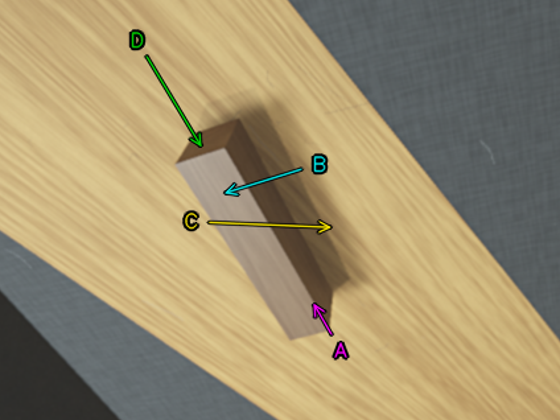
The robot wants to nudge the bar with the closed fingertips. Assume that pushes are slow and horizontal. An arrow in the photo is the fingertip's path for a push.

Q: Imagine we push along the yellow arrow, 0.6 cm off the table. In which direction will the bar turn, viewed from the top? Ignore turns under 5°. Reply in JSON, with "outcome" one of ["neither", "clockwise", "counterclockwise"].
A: {"outcome": "clockwise"}
